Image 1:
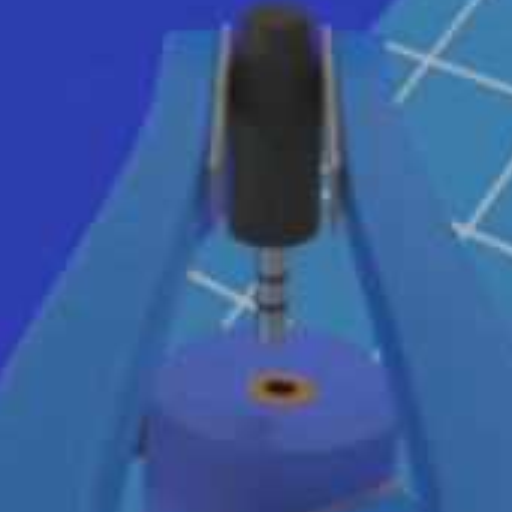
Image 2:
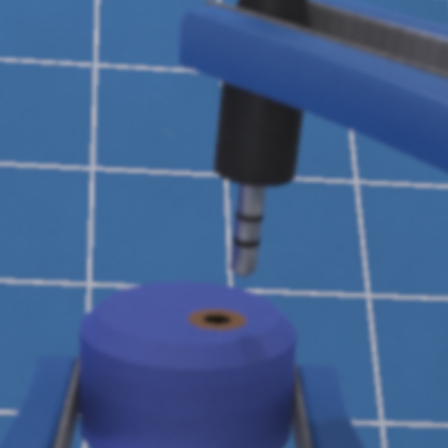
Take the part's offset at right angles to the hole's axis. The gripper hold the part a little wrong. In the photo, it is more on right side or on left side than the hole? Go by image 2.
Right side
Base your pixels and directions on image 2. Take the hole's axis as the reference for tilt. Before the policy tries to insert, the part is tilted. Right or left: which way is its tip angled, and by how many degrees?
Left, 3 degrees
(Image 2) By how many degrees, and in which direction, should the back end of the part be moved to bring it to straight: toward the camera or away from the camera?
8°, away from the camera
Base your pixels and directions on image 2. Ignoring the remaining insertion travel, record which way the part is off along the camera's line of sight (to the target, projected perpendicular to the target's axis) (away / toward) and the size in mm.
Toward, 5 mm
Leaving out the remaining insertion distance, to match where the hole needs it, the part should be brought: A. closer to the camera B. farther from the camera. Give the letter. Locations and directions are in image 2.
B
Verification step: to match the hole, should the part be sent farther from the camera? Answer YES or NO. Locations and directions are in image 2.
YES
